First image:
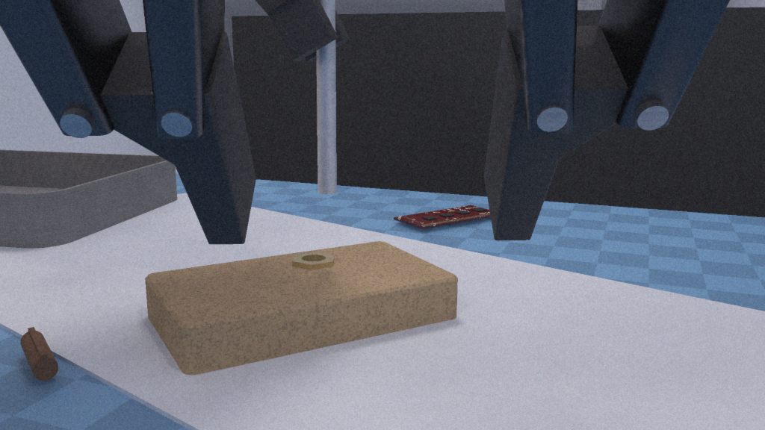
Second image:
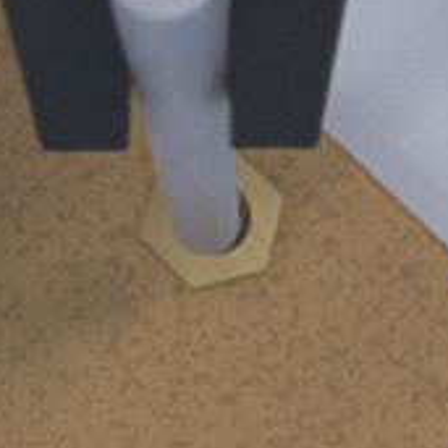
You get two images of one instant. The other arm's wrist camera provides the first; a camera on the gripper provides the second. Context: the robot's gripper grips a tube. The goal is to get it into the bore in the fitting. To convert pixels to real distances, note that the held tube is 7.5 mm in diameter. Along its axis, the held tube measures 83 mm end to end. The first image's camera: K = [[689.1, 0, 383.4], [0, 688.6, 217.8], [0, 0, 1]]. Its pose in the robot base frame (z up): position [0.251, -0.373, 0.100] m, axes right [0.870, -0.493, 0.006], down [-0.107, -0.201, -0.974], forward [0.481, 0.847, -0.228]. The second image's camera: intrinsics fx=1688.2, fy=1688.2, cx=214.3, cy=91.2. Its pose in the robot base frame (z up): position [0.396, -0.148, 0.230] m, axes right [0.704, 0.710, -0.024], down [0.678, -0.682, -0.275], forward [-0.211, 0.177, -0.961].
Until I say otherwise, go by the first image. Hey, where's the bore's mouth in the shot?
(313, 258)

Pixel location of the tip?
(327, 192)

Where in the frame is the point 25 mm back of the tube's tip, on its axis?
(326, 130)

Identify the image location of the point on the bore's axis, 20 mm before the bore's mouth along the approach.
(312, 210)

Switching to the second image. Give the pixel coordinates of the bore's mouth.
(212, 217)

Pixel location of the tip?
(205, 222)

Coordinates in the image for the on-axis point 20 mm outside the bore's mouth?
(208, 182)

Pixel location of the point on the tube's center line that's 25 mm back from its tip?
(197, 171)

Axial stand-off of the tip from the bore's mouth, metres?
0.0280 m

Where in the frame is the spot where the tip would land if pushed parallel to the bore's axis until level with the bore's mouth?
(212, 267)

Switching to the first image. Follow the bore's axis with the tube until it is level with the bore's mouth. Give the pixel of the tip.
(328, 259)

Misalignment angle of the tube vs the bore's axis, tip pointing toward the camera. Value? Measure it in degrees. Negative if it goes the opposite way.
0

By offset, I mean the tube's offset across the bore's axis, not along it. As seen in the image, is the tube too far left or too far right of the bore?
Too far right

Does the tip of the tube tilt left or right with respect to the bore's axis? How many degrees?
0 degrees

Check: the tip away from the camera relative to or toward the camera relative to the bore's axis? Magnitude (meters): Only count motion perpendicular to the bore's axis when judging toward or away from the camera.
0.0023 m toward
